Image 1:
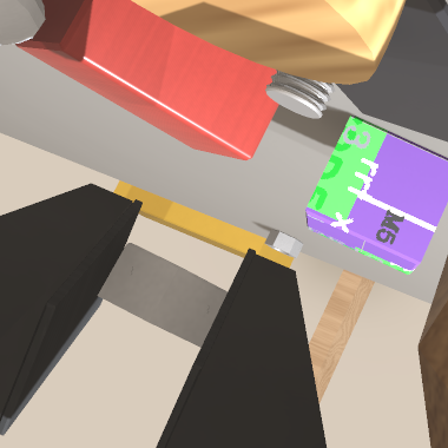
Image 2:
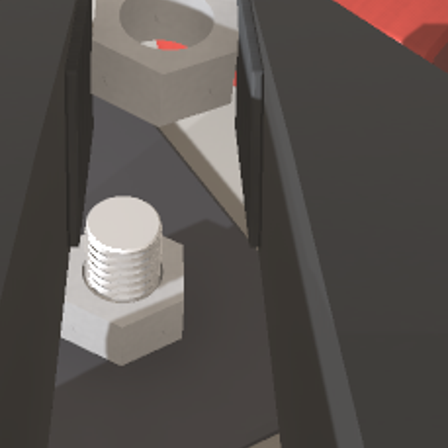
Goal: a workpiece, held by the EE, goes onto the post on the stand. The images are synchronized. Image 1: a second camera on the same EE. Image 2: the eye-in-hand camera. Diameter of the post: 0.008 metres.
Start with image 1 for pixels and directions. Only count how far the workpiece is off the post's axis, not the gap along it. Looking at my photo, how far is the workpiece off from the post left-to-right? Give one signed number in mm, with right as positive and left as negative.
-3.3 mm
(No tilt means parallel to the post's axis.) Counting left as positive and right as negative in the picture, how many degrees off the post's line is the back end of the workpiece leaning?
2°
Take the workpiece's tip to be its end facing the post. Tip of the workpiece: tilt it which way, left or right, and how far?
2° to the left
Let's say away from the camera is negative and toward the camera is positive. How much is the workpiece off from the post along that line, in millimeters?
+2.3 mm
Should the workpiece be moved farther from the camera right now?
Yes
